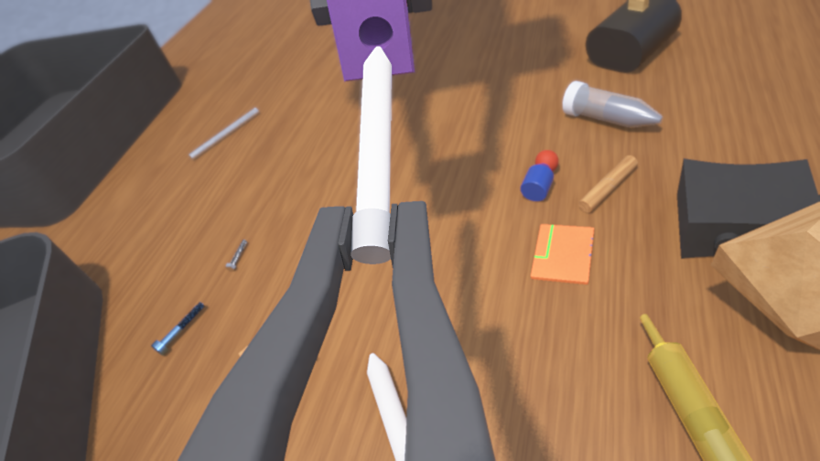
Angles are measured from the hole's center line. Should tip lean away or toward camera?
away
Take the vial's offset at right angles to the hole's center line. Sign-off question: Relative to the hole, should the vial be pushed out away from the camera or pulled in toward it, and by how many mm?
In toward the camera, 1.2 mm
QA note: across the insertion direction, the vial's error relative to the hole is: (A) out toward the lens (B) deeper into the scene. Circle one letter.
B
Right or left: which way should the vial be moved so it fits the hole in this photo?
left
